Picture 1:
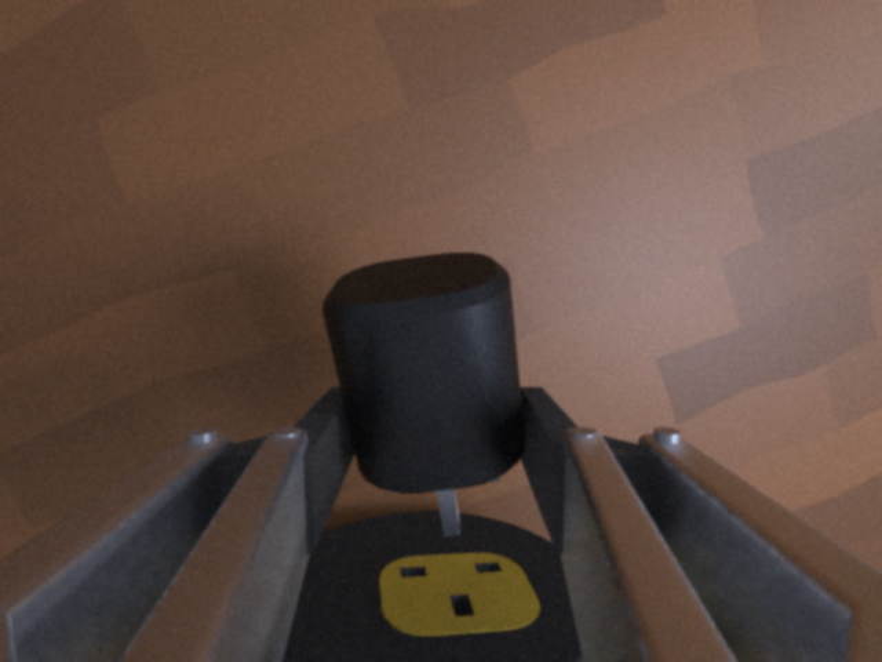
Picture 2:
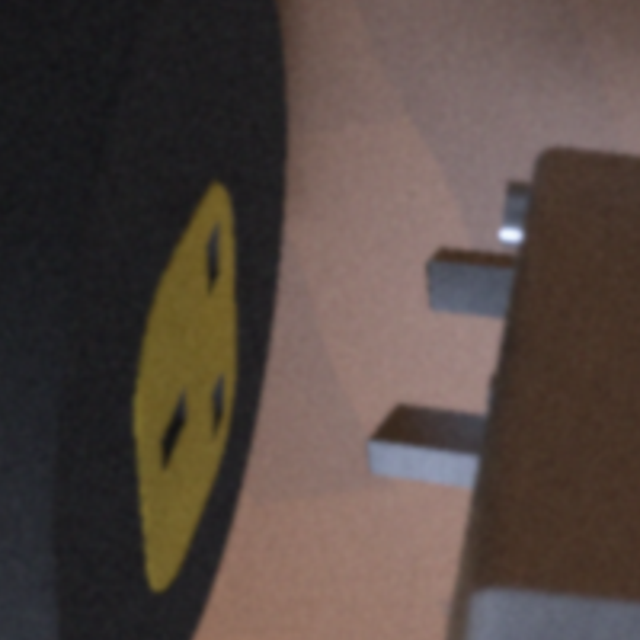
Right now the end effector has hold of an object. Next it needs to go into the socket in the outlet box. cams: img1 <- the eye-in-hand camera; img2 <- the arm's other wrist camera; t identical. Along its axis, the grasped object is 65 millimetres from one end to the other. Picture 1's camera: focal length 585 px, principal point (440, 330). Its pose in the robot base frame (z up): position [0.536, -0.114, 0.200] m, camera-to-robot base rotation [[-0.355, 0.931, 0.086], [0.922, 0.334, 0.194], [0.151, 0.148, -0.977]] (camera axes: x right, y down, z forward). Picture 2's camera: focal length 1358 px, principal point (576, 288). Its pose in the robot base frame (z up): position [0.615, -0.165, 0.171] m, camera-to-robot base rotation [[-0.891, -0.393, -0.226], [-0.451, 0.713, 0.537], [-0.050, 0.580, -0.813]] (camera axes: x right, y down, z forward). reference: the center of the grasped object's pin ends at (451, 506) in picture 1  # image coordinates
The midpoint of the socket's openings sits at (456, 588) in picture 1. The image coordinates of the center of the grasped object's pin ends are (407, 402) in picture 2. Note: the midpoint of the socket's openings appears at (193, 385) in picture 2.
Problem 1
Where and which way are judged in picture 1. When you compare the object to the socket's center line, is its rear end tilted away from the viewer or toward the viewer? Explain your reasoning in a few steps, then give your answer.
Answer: If it were straight, the object would be seen about 65° from end-on
It's seen about 50° from end-on
Its rear end leans 65 - 50 = 15° toward the viewer, so its tip points away from the viewer
=> Toward
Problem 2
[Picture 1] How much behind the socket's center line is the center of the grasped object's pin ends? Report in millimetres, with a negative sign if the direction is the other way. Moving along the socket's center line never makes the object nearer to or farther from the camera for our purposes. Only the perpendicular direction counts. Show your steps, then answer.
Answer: Picture 1: tip at (451, 506), socket at (456, 588)
Picture 2: tip at (407, 402), socket at (193, 385)
Let g be the gap along the axis, d the offset away from picture 1's camera, and s the offset to the right in picture 1
s ≈ -2.2 mm
In picture 1 it looks 19.9 mm out along the axis: 0.85 g + 0.53 d = 19.9
In picture 2 it looks -1.3 mm across the axis (down is positive): -0.51 d + 0.86 s = -1.3
Solving: g = 24.1 mm, d = -1.2 mm
=> -1.2
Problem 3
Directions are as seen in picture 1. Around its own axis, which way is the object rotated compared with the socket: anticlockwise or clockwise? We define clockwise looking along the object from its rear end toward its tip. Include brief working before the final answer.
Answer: Across its tip, its midline runs from (398, 512) to (503, 500)
Matched to the socket, that would run from (398, 518) to (502, 495)
So it's rolled about 9° clockwise
=> Clockwise
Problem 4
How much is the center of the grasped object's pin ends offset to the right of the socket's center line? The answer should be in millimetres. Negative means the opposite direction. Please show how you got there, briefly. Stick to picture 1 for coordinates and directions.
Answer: Tip at (451, 506), socket at (456, 588)
Gap along the axis ≈ 24.3 mm
Pushed straight in, it lands at (448, 590)
Its miss has a component of 8.2 px to the left
Scale that way ≈ 3.66 px/mm
Offset = 8.2 / 3.66 = 2.2 mm
=> -2.2
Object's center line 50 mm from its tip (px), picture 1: (424, 336)
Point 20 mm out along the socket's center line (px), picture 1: (459, 519)
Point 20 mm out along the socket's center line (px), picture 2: (369, 408)
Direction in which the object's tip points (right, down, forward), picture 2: [-0.96, -0.10, 0.26]
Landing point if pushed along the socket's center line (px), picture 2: (190, 374)
